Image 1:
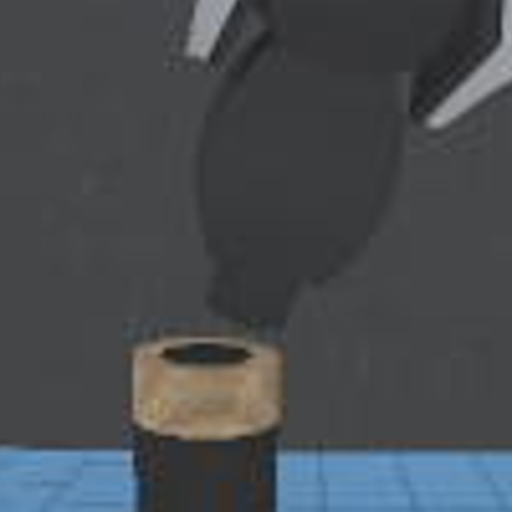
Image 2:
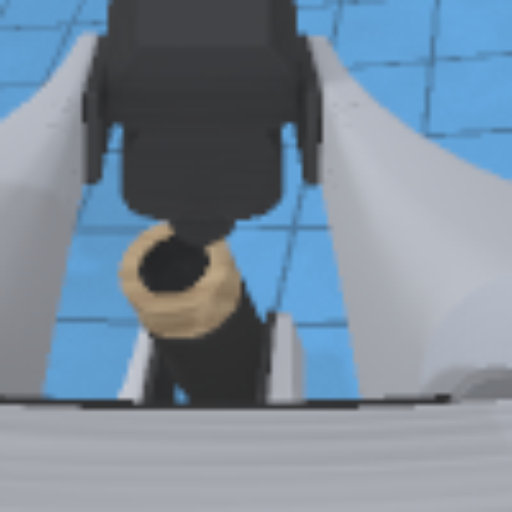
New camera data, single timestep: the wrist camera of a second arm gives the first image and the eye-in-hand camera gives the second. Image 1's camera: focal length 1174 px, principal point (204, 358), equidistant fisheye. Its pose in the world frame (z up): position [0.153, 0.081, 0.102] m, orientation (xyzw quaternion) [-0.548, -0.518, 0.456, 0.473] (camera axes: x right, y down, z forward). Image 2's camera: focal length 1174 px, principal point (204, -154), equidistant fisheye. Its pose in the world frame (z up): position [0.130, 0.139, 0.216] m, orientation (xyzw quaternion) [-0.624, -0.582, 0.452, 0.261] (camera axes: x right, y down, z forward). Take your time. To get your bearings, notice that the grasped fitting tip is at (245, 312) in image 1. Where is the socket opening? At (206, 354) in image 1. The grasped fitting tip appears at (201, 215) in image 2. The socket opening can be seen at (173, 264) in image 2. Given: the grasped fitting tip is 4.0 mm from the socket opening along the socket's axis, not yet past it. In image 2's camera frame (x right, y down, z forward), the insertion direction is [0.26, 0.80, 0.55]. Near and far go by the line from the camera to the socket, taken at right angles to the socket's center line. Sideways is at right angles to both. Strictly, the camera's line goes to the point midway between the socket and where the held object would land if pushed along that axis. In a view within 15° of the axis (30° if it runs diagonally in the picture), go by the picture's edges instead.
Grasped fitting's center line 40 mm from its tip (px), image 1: (343, 9)
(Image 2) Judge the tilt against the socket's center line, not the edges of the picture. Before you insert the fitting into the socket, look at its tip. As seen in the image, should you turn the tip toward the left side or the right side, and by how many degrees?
The right side, 10 degrees
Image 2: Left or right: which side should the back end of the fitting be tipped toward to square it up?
Left
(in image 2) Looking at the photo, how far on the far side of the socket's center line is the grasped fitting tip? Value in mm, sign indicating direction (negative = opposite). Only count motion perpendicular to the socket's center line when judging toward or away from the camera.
+3.4
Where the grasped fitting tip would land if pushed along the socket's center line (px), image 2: (208, 230)
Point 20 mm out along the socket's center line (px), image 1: (207, 191)
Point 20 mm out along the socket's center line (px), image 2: (135, 187)
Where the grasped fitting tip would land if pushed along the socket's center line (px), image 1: (244, 342)
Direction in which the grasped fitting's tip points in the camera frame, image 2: [0.00, 0.70, 0.71]
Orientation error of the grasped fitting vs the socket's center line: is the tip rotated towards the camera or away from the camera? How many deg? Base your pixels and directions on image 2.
Away, 16 degrees
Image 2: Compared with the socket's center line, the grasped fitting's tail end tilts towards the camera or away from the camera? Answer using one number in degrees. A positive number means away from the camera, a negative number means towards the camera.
-16
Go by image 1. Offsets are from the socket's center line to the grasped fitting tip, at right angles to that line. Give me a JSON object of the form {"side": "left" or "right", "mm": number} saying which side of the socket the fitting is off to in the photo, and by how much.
{"side": "right", "mm": 4.8}
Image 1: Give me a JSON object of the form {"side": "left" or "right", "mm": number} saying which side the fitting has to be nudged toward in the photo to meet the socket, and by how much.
{"side": "left", "mm": 4.8}
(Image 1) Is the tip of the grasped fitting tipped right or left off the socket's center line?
Left
